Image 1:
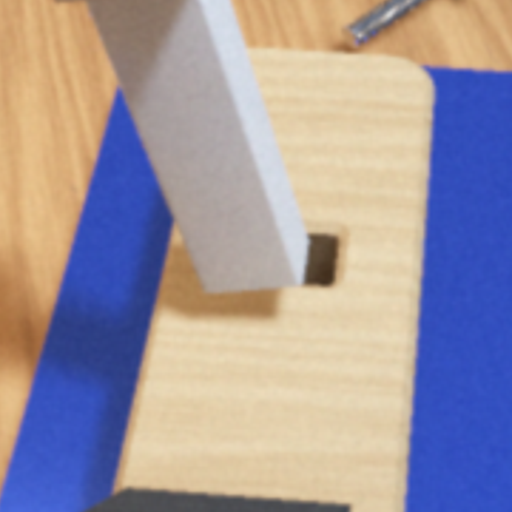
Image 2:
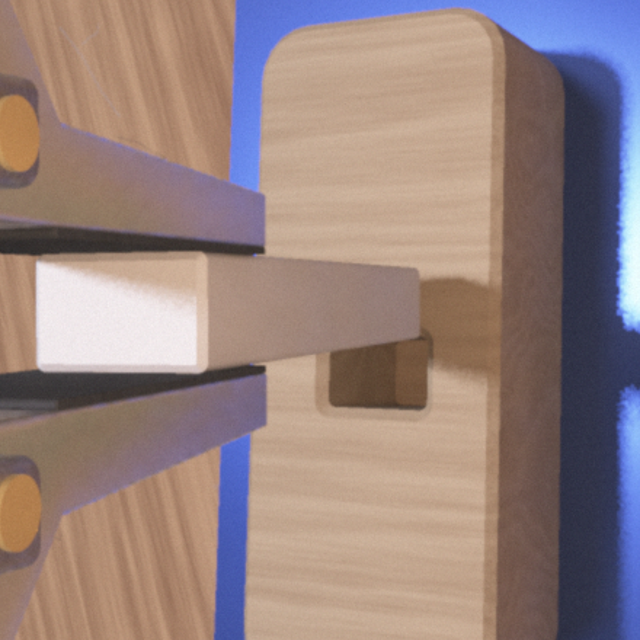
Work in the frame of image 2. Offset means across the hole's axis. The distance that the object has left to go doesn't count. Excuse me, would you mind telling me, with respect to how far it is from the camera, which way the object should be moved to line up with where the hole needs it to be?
Farther from the camera
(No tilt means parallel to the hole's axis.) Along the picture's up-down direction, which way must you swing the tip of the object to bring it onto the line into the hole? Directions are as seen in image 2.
Downward
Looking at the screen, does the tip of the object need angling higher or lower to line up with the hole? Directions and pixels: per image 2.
Lower
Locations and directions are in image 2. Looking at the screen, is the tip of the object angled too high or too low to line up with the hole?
Too high
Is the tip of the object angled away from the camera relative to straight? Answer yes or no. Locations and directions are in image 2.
yes
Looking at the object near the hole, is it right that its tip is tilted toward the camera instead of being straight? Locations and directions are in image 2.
No
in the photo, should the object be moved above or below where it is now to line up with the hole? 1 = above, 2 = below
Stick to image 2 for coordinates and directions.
2
